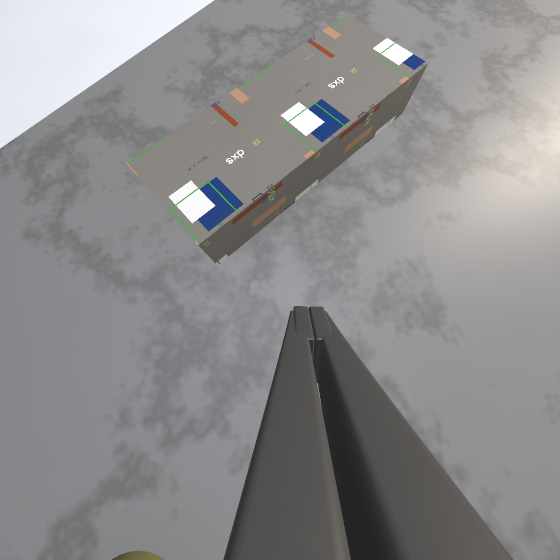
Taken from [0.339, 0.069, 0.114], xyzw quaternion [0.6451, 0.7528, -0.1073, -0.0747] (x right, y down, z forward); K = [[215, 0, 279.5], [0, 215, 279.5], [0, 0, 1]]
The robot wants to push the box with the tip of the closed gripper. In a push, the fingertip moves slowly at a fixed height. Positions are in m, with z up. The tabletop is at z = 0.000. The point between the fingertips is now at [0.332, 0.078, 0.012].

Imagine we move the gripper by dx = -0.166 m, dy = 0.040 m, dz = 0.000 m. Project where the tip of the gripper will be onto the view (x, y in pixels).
[400, 76]

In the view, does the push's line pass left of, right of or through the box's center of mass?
Right of it

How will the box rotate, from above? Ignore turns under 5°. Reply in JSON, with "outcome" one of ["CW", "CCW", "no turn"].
{"outcome": "CCW"}
